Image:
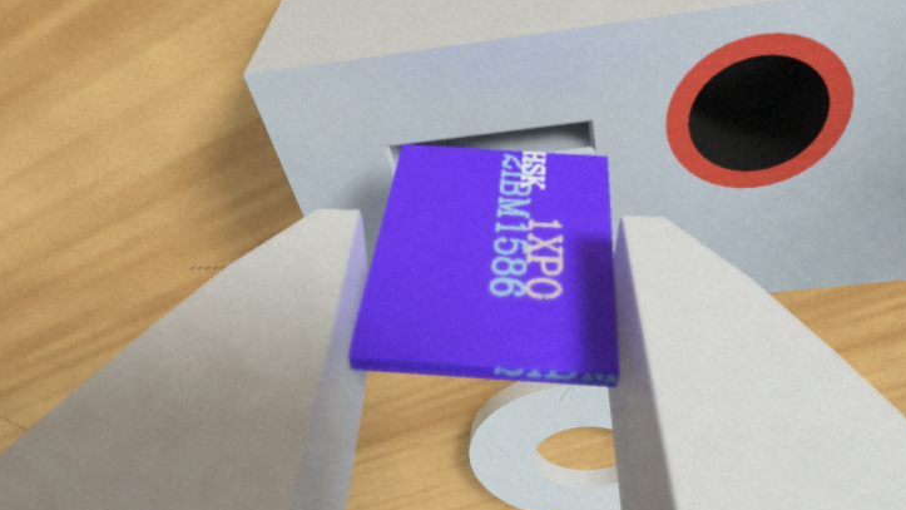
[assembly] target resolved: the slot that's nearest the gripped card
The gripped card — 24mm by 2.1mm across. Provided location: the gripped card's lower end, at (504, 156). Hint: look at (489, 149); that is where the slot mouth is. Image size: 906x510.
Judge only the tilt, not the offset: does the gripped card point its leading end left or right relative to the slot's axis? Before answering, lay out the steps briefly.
Leading end at (504, 156)
30 mm back along its center line: (484, 355)
If it were straight, that would be at (495, 352)
The difference has a component of 11.1 px left
At about 11.09 px/mm, that's 11.1 / 11.09 = 1.0 mm
Its back end leans asin(1.0 / 30) = 2° that way, so its leading end points right
So: right

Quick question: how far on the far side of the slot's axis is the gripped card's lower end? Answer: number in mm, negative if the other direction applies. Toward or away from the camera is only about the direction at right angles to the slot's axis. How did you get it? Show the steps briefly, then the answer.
Leading end at (504, 156), slot at (489, 149)
Gap along the axis ≈ 8.0 mm
Pushed straight in, it lands at (506, 118)
Its miss has a component of 31.1 px toward the camera
Scale that way ≈ 6.57 px/mm
Offset = 31.1 / 6.57 = 4.7 mm
So: -4.7

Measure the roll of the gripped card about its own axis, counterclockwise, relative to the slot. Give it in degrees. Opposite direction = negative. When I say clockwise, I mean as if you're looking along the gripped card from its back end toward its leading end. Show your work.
Across its leading end, its midline runs from (402, 150) to (606, 162)
Matched to the slot, that would run from (405, 166) to (607, 146)
So it's rolled about 11° clockwise
So: -11

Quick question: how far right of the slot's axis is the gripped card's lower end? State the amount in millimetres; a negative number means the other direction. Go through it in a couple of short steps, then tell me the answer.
Leading end at (504, 156), slot at (489, 149)
Gap along the axis ≈ 8.0 mm
Pushed straight in, it lands at (506, 118)
Its miss has a component of 14.5 px right
Scale that way ≈ 7.89 px/mm
Offset = 14.5 / 7.89 = 1.8 mm
So: +1.8

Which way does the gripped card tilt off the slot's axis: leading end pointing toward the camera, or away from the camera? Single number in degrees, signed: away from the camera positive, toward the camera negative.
-1

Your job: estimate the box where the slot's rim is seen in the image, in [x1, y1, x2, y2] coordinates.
[388, 123, 591, 172]

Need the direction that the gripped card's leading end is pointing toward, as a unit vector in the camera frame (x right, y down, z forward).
[0.06, -0.67, 0.74]
